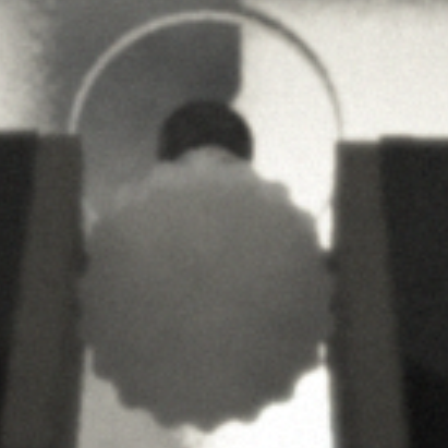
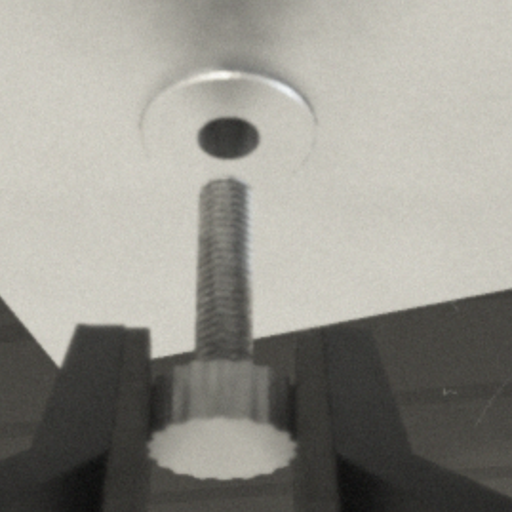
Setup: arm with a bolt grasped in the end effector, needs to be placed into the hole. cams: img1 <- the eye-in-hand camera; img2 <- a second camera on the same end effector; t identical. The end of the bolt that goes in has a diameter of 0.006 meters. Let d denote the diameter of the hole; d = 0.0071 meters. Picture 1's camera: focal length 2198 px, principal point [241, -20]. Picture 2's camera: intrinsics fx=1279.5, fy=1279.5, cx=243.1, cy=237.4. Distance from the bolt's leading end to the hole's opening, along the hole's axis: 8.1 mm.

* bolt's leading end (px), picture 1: [207, 189]
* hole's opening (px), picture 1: [205, 147]
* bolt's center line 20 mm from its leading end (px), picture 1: [206, 260]
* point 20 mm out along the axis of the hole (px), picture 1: [199, 236]
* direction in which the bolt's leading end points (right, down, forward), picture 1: [-0.01, -0.12, 0.99]
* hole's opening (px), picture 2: [228, 138]
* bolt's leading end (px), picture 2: [226, 190]
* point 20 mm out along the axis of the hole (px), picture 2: [229, 282]
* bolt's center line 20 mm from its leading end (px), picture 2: [223, 354]
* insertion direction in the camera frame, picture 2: [-0.01, -0.78, 0.62]
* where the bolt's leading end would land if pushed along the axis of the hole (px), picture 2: [226, 134]
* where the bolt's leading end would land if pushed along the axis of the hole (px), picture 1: [209, 156]
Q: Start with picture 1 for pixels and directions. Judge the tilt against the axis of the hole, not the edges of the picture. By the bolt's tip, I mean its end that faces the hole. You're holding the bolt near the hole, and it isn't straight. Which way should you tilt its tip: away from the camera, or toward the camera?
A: toward
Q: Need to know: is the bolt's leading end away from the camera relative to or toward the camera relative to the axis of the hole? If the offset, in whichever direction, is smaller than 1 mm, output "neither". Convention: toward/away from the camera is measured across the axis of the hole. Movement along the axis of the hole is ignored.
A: neither
